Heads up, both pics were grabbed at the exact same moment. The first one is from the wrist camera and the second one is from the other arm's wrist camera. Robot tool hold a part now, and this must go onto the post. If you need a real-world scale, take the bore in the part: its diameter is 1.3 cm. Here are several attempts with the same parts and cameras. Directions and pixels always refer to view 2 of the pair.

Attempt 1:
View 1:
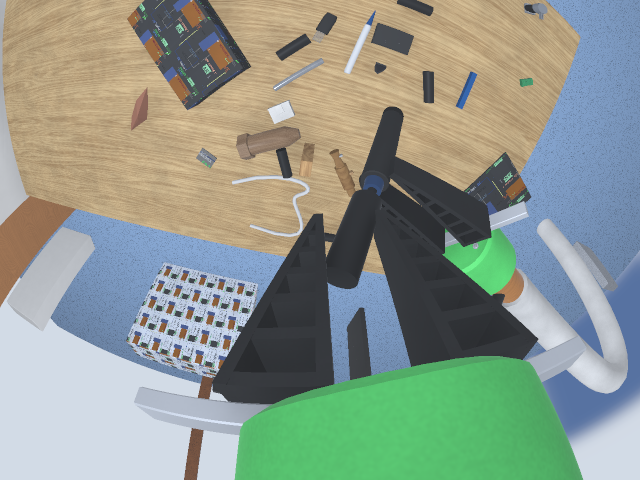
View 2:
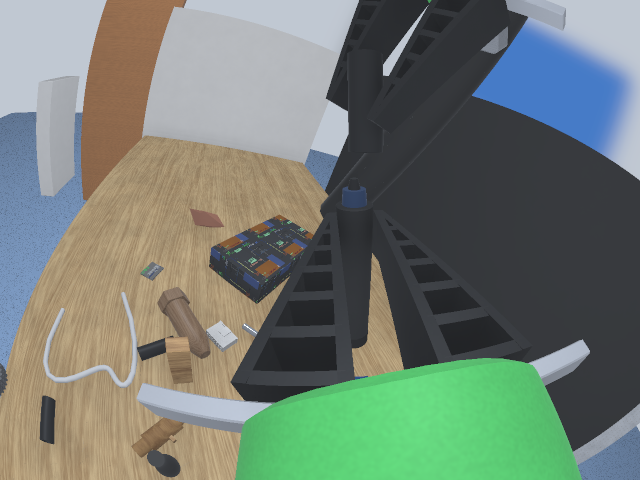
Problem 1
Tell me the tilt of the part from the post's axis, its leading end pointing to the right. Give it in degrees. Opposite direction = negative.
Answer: -1
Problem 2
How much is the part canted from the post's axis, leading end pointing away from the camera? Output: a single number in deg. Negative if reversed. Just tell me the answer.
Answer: -3

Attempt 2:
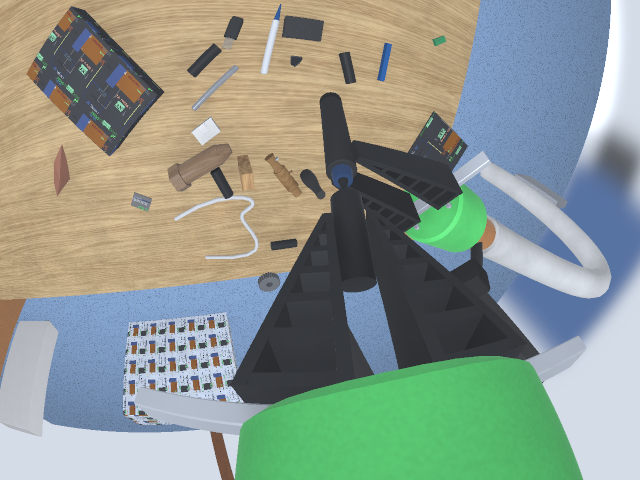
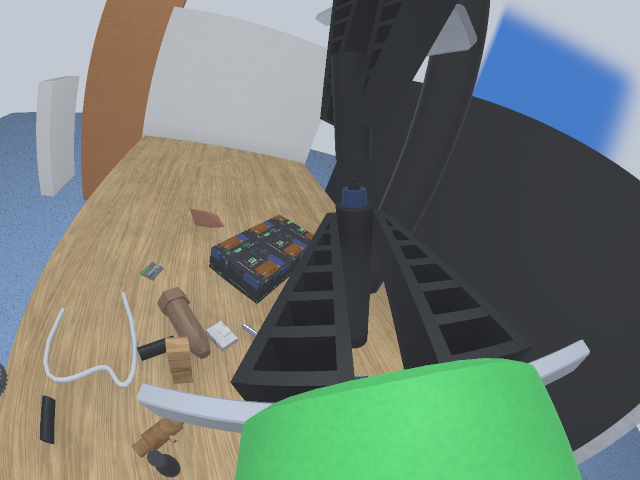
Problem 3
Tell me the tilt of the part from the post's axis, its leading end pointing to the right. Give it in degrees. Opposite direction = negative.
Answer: 0
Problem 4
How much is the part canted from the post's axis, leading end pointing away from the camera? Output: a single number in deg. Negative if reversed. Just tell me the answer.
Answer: 0

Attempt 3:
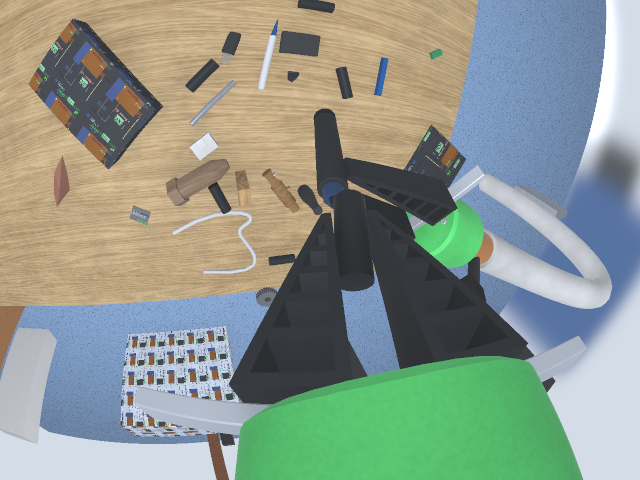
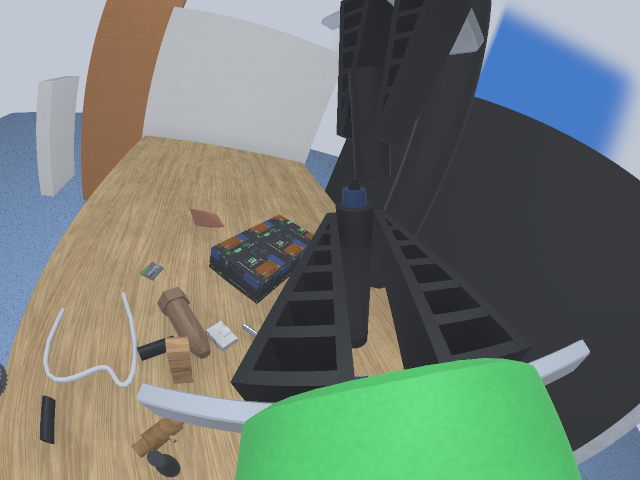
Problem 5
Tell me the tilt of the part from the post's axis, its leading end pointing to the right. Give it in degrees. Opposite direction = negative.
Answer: 2
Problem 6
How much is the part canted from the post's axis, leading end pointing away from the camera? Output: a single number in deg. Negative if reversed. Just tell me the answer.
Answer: -3

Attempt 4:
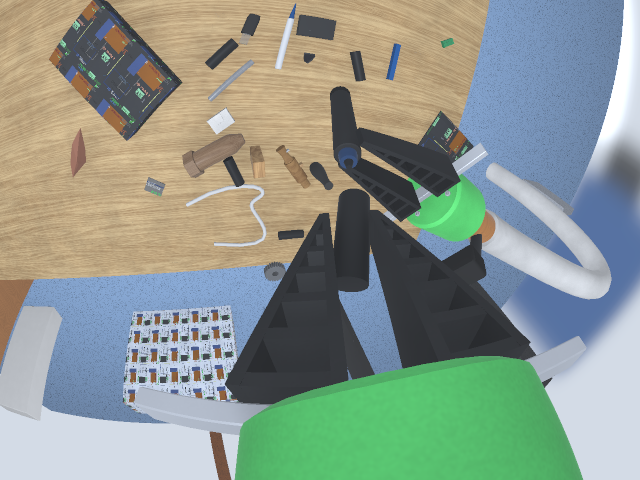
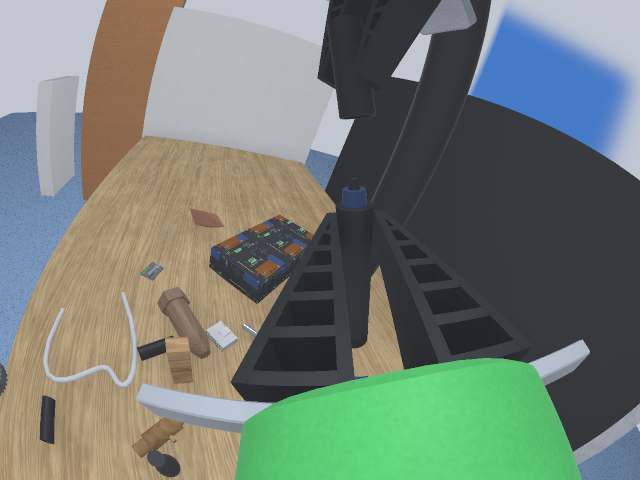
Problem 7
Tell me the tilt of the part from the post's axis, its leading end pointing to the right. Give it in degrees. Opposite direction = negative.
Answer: 5
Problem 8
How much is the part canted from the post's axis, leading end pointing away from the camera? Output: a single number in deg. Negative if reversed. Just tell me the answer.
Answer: -5

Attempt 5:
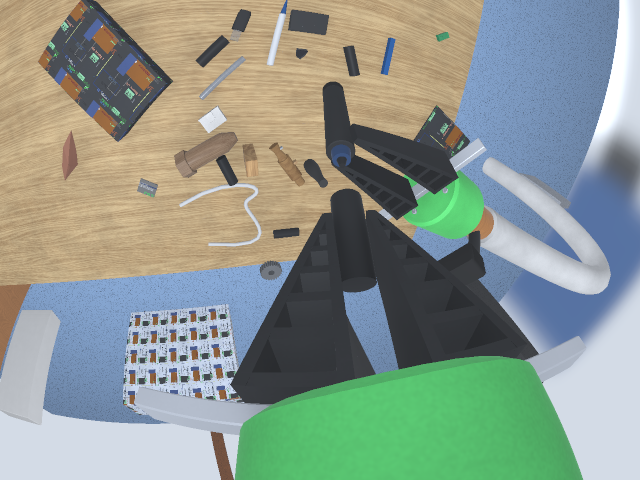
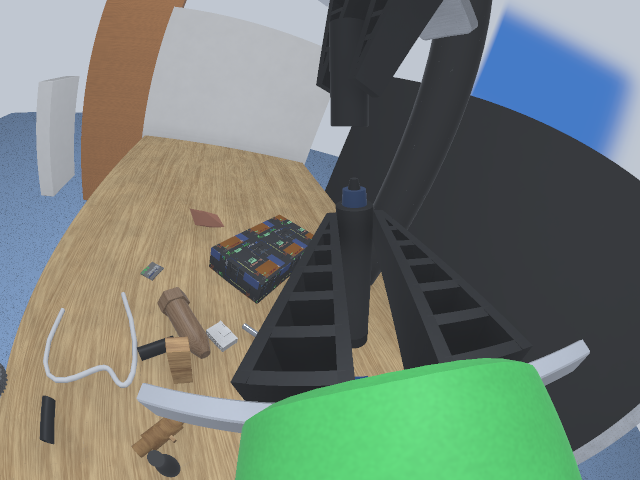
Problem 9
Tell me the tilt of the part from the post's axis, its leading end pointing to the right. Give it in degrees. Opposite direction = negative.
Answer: -2
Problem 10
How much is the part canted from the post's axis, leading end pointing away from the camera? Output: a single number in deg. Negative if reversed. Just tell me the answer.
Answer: 1

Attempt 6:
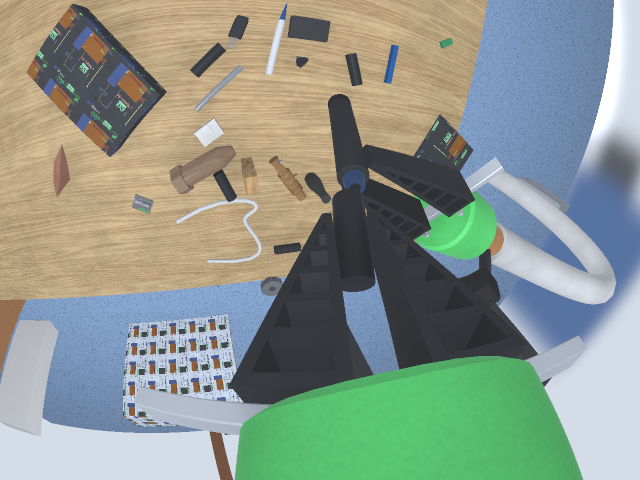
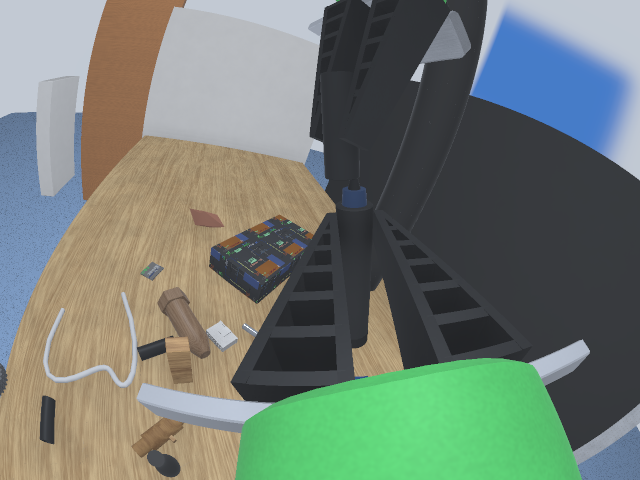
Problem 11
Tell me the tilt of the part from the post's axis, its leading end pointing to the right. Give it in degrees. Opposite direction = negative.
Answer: 0
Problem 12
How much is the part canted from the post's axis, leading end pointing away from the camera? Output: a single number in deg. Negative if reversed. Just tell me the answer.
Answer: -2
